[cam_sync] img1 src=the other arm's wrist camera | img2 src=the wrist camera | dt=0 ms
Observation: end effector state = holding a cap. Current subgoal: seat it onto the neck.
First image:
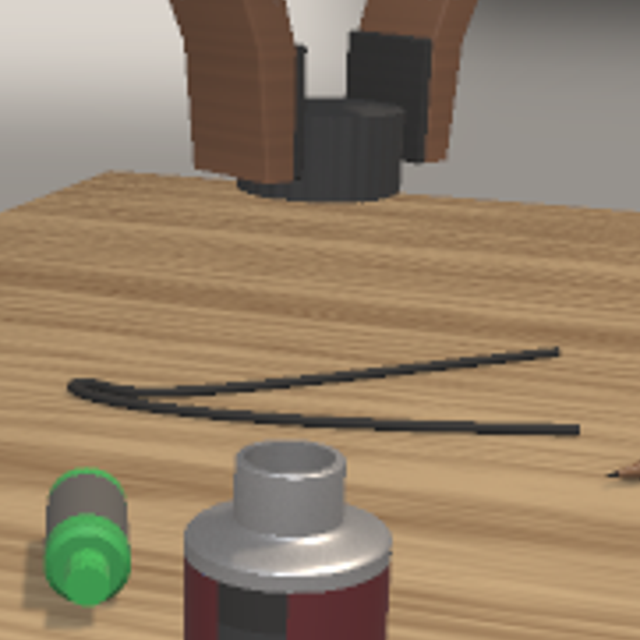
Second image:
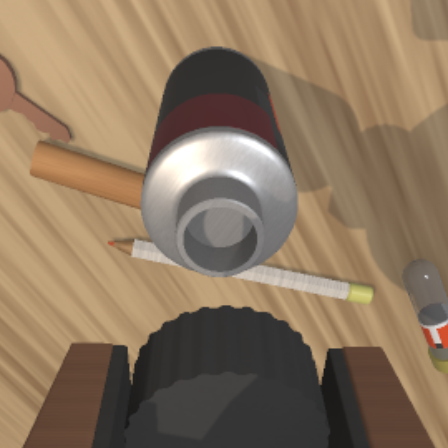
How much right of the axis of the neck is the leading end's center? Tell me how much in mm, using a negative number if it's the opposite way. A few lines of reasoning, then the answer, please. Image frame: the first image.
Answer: Leading end at (318, 188), neck at (290, 456)
Gap along the axis ≈ 44.9 mm
Pushed straight on, it lands at (308, 463)
Its miss has a component of 18.4 px right
Scale that way ≈ 5.95 px/mm
Offset = 18.4 / 5.95 = 3.1 mm
So: 3.1

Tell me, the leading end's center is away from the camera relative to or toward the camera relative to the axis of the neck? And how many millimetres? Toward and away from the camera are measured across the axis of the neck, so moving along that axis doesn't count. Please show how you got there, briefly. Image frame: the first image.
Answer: The first image: leading end at (318, 188), neck at (290, 456)
The second image: leading end at (224, 377), neck at (220, 240)
Let g be the gap along the axis, d the offset away from the first image's camera, and s the offset to the right in the first image
s ≈ 3.1 mm
In the first image it looks 41.3 mm out along the axis: 0.94 g + 0.33 d = 41.3
In the second image it looks 0.1 mm across the axis (right is positive): -0.74 d - 0.67 s = 0.1
Solving: g = 45.0 mm, d = -2.9 mm
So: Toward, 2.9 mm

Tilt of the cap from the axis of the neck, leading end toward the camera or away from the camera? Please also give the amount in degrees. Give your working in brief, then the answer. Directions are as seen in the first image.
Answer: If it were straight, the cap would be seen about 81° from end-on
It's seen about 81° from end-on
Its rear end leans 81 - 81 = 0°
So: 0°

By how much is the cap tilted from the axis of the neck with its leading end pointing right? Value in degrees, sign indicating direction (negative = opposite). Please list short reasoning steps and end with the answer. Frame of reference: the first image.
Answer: Leading end at (318, 188)
10 mm back along its center line: (320, 121)
If it were straight, that would be at (320, 121)
The difference has a component of 0.0 px left
At about 6.59 px/mm, that's 0.0 / 6.59 = 0.0 mm
Its rear end leans asin(0.0 / 10) = 0° that way
So: 0

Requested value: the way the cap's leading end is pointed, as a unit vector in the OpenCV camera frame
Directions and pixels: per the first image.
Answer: [-0.03, 0.91, 0.42]

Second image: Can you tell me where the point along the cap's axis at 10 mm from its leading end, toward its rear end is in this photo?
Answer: (226, 433)

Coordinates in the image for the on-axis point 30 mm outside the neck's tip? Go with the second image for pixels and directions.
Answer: (222, 332)

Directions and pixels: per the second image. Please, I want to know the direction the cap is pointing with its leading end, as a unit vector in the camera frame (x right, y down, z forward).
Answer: [-0.01, -0.61, 0.79]

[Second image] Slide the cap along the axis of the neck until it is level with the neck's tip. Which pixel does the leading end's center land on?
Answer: (220, 222)

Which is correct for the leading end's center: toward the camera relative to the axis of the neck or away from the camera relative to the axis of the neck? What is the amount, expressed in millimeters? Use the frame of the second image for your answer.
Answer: Toward, 4.3 mm

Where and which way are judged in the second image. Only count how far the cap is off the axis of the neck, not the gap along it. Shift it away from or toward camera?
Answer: Away
